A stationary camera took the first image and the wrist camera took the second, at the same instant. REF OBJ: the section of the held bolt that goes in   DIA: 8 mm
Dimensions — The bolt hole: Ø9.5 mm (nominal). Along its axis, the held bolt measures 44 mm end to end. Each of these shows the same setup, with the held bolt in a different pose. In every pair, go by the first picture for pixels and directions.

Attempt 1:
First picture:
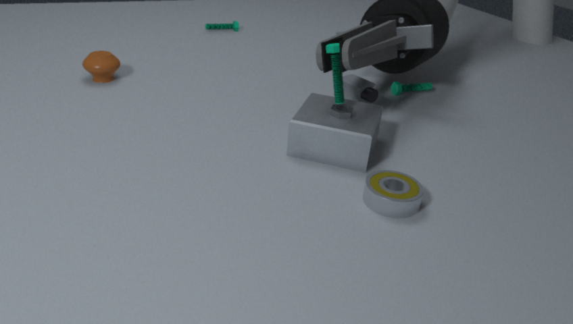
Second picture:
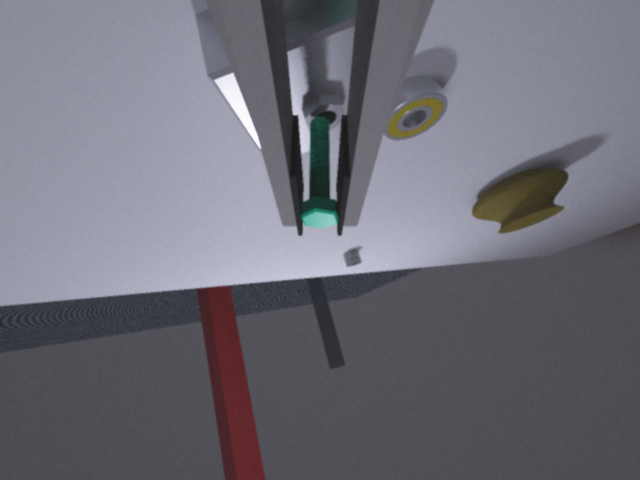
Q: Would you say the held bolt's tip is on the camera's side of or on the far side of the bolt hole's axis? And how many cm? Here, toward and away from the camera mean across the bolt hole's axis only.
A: 0.3 cm to the far side
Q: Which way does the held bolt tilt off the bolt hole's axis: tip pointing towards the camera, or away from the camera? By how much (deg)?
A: 10.6 degrees towards
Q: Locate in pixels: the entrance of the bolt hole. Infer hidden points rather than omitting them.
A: (342, 108)

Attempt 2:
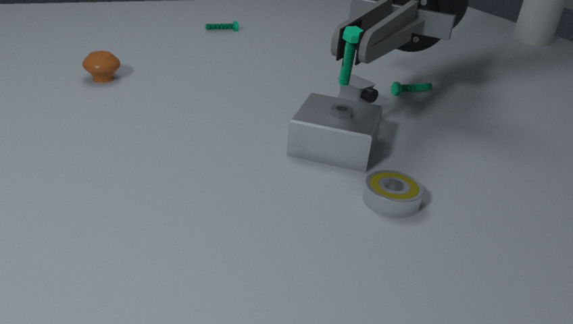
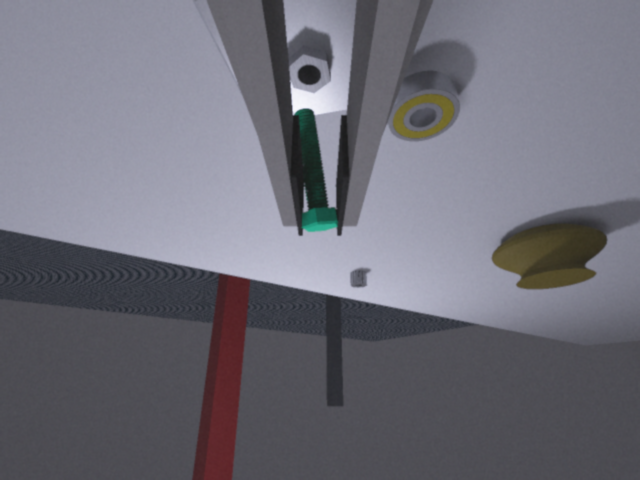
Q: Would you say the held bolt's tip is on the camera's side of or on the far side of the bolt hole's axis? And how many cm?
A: 0.1 cm to the far side
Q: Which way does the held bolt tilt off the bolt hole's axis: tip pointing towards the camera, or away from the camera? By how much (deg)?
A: 16.9 degrees away
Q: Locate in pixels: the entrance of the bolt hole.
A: (342, 108)

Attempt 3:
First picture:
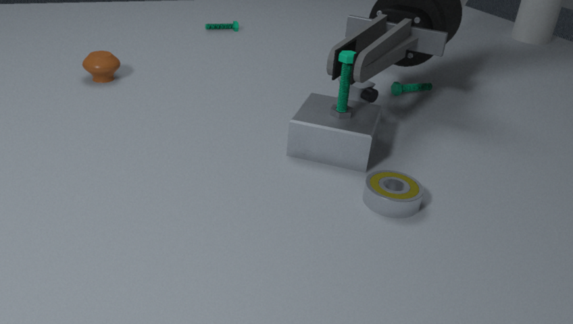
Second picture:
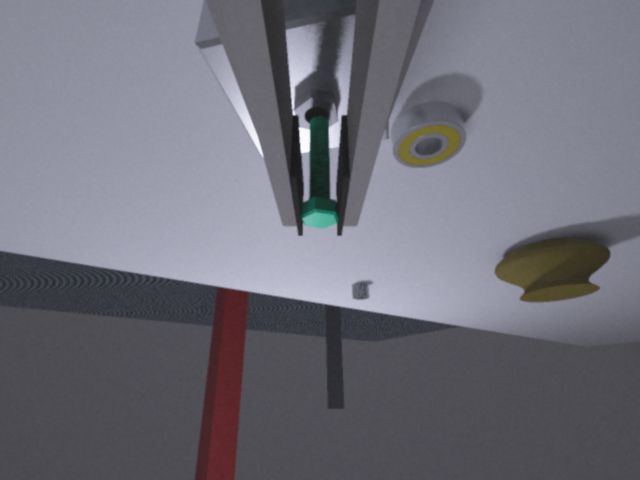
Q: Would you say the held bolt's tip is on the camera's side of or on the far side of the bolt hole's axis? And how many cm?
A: 0.4 cm to the camera's side
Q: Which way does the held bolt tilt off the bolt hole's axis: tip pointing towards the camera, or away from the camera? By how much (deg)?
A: 0.3 degrees away
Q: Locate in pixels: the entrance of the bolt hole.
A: (342, 108)

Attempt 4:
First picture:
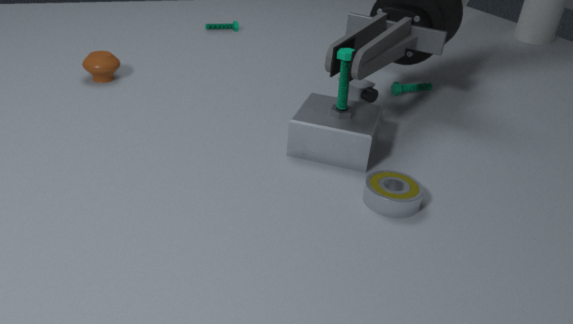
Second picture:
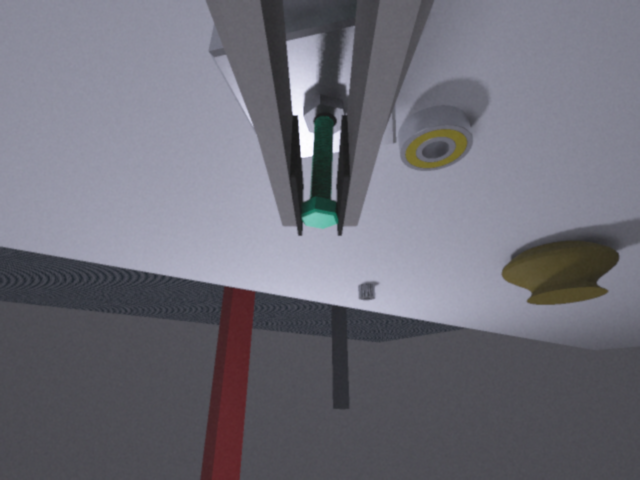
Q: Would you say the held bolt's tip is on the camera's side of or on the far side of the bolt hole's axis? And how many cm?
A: 0.0 cm
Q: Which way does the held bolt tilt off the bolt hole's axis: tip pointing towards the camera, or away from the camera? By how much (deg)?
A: 0.2 degrees towards
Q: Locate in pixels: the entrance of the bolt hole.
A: (342, 108)

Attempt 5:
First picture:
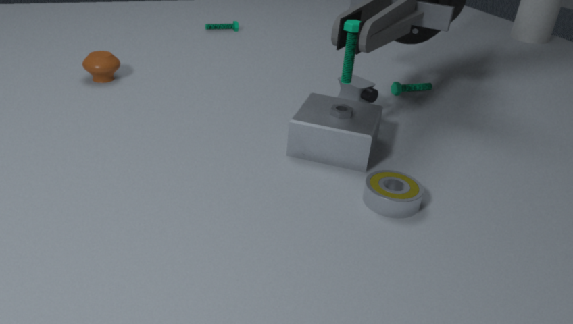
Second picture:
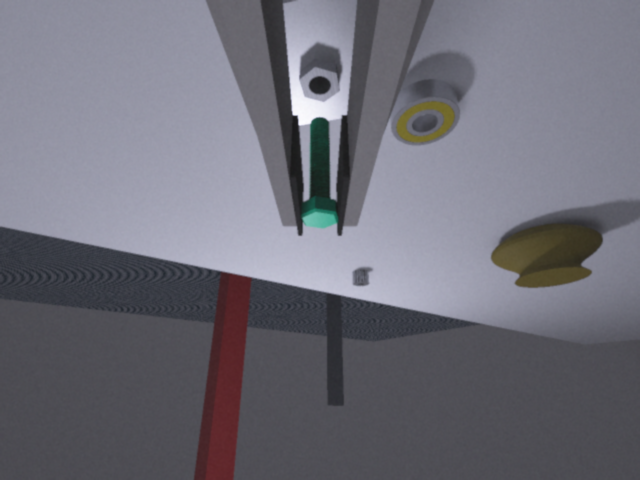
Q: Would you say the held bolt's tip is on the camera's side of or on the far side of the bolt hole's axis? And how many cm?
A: 0.0 cm
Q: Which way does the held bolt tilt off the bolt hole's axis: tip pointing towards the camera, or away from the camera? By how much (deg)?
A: 0.0 degrees
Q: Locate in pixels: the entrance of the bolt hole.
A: (342, 108)

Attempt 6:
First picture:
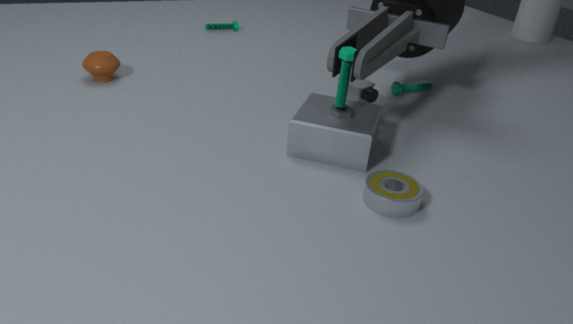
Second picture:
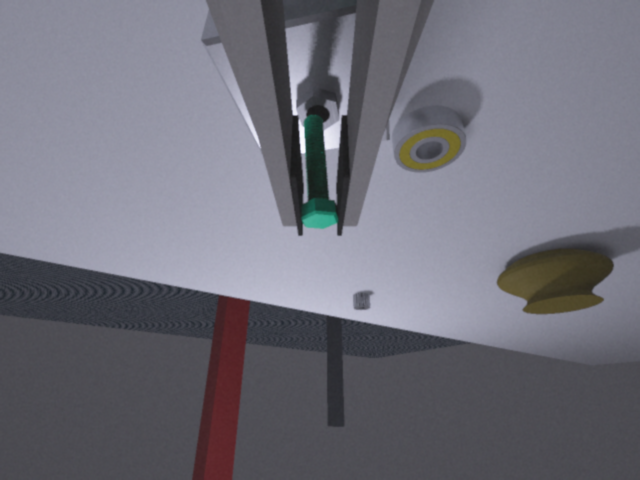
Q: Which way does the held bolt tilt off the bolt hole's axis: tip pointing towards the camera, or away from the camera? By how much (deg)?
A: 5.7 degrees away
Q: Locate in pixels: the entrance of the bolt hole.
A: (342, 108)
